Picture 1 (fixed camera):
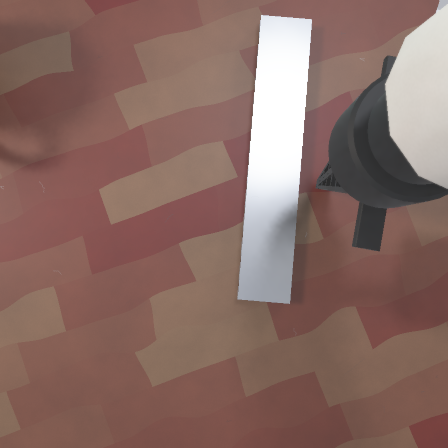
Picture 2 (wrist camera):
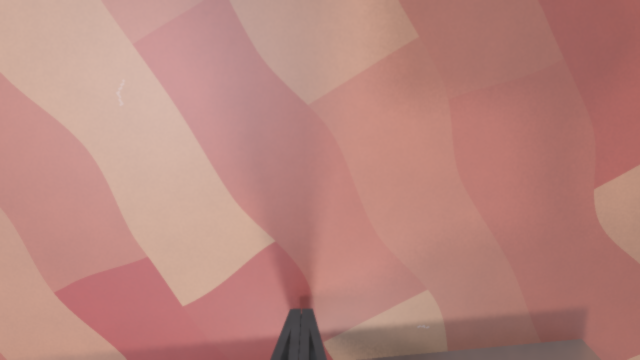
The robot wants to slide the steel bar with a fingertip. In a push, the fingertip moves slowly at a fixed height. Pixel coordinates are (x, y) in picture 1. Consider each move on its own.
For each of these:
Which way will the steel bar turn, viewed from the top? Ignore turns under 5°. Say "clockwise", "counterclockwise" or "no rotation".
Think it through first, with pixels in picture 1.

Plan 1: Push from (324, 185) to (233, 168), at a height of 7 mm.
Center of mass: (274, 159)
Looking along the push, its line passes 14 mm left of the center of mass.
Pushing on the left turns it clockwise.
Answer: clockwise

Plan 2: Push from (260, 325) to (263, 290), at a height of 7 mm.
Center of mass: (274, 159)
The line of the push goes through the center of mass.
That leaves almost no lever to turn it.
Answer: no rotation
